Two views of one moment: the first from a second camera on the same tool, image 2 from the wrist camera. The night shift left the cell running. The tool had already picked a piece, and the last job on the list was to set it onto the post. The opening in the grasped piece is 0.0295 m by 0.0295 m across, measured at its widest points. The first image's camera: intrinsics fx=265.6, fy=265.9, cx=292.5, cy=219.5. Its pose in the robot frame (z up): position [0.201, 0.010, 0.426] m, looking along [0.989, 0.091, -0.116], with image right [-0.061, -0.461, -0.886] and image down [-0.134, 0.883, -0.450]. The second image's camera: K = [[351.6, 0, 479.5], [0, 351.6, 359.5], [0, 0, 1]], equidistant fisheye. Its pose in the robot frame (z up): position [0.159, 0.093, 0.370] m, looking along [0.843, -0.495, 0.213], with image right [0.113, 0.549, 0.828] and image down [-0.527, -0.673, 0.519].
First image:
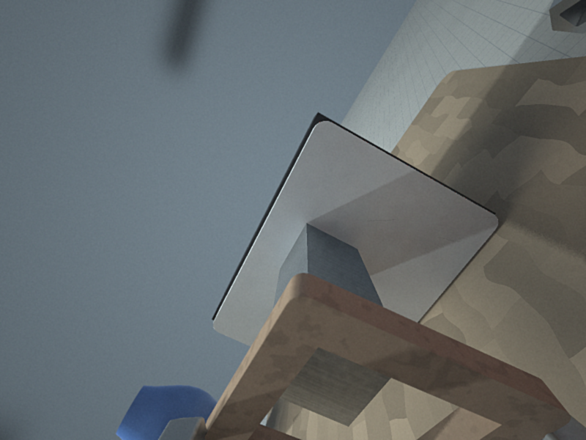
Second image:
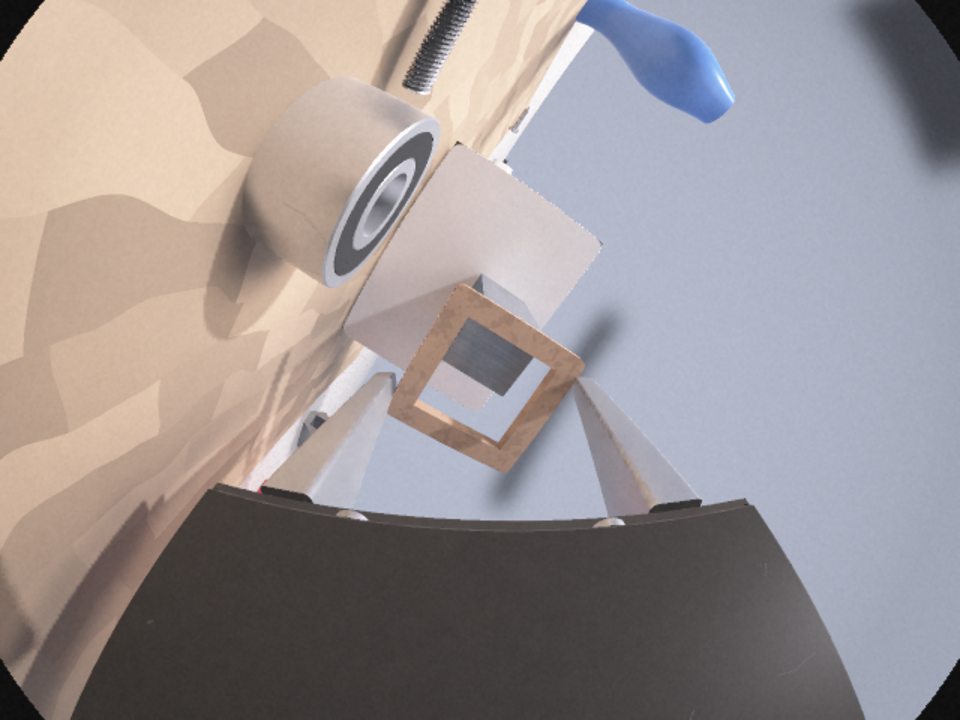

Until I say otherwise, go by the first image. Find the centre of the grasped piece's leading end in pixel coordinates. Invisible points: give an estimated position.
x=353, y=405

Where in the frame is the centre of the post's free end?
x=330, y=374

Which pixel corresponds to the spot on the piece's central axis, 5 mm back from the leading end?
x=357, y=438

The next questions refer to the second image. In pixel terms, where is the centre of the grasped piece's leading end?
x=484, y=382

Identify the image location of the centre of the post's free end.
x=494, y=350

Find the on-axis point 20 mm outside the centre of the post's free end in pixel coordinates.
x=497, y=376

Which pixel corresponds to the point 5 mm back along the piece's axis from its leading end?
x=485, y=388

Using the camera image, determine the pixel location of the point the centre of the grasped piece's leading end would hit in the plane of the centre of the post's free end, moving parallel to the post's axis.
x=483, y=367

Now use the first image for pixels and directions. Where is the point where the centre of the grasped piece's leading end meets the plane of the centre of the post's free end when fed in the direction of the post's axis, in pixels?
x=343, y=353

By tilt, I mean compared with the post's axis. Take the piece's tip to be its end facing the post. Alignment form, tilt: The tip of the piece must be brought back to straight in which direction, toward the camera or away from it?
The tip must be brought back 5° away from the camera.

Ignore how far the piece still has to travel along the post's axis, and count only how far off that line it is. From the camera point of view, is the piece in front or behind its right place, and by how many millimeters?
In front, 6 mm

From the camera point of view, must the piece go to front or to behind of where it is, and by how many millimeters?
To behind, 6 mm

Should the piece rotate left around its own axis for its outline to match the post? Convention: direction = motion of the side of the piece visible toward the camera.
No

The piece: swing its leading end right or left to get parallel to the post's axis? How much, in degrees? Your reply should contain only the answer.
4° left

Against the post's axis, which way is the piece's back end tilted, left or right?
Left

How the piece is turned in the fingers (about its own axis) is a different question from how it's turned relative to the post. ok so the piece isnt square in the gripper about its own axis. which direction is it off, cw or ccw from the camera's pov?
cw

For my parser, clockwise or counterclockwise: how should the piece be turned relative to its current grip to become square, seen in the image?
counterclockwise

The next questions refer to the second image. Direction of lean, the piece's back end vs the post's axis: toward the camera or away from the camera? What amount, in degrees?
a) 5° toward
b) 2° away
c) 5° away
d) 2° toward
a

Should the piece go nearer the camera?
Yes

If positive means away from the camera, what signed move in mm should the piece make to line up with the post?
-6 mm
